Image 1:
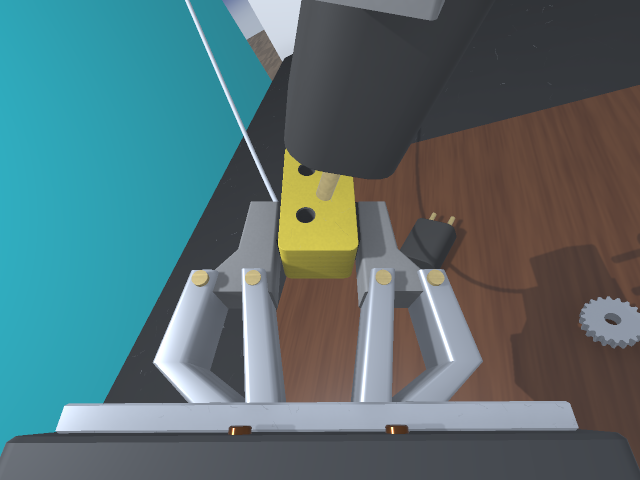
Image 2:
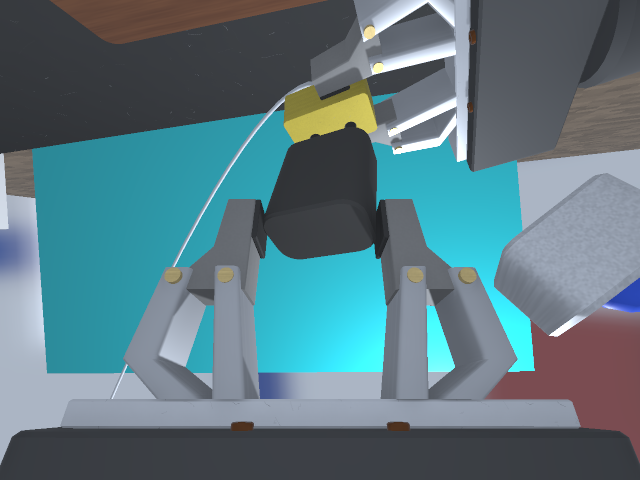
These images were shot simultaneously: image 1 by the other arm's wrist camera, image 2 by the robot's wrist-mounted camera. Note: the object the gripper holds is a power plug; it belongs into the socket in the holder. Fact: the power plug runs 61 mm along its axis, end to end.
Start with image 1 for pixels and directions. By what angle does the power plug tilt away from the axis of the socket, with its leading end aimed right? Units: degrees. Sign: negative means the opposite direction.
-14

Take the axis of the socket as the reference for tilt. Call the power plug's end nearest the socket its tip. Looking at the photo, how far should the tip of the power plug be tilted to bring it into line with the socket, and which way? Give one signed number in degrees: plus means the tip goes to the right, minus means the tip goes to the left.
14°

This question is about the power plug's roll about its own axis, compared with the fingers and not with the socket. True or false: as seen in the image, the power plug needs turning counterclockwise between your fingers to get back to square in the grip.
False

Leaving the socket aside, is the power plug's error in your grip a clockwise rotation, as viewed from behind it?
No

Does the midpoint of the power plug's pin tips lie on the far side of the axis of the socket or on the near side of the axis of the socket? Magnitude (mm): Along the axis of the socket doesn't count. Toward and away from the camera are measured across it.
near side, 3 mm

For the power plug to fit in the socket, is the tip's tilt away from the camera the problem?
No

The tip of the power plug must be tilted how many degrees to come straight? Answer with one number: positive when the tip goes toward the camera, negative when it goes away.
-4°

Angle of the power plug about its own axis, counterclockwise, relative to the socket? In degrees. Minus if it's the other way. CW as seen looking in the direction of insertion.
0
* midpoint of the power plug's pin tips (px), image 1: (322, 171)
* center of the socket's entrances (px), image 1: (306, 191)
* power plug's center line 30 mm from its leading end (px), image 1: (357, 65)
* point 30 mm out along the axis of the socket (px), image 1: (301, 109)
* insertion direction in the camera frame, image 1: [0.00, 0.51, 0.86]
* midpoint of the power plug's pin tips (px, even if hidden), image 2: (335, 140)
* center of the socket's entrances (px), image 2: (332, 132)
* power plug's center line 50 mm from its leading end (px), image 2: (321, 213)
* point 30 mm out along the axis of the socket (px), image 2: (335, 177)
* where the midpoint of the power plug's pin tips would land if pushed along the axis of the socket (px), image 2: (333, 123)
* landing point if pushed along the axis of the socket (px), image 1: (322, 197)
